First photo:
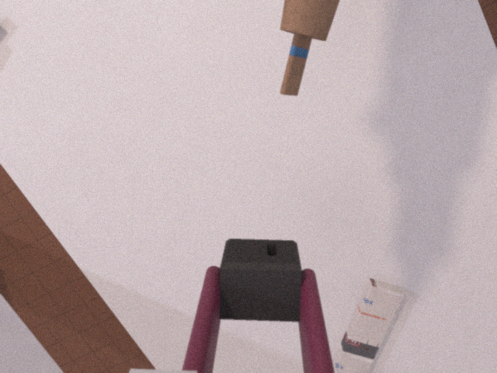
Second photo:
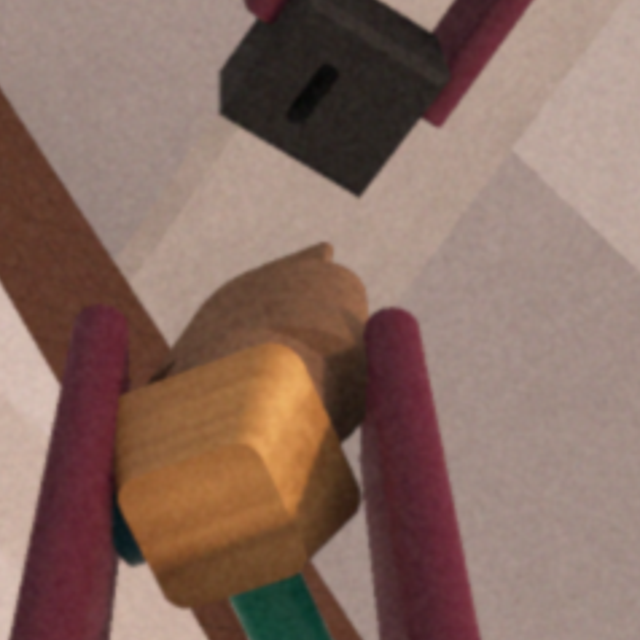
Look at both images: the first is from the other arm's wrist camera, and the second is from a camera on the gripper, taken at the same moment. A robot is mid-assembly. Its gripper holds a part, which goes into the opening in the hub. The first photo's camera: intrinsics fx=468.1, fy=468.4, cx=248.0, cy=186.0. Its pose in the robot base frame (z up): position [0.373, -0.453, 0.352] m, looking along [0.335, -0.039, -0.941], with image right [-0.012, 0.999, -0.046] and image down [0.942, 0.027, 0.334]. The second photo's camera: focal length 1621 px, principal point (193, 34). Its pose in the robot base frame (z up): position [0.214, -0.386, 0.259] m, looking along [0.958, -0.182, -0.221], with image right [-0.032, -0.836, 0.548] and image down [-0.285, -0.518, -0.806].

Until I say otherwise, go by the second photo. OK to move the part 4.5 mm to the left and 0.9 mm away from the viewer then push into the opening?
No. That move goes the wrong way. Tilt the part's tail end 8° to the right and 10° away from the viewer, pivoting on its tip. Twist it 32° anticlockwise, as seen from its tail end. Shift the part 4.5 mm to the right and 0.9 mm away from the viewer. Then guide it straight in.
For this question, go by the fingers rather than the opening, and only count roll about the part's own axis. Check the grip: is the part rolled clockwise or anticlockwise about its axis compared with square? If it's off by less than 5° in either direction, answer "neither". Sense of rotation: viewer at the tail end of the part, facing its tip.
Anticlockwise
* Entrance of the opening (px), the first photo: (271, 249)
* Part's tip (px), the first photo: (288, 94)
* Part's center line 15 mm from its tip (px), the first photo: (300, 47)
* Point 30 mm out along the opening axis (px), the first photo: (274, 164)
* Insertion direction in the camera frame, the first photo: [-0.02, 0.97, 0.25]
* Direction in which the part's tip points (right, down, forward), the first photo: [-0.22, 0.93, 0.29]
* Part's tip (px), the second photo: (295, 260)
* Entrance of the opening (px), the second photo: (311, 95)
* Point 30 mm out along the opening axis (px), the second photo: (322, 182)
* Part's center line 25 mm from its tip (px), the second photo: (270, 340)
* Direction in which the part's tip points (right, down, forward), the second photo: [0.17, -0.21, 0.96]
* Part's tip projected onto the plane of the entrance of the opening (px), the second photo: (281, 92)
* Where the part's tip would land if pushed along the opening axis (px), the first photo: (283, 247)
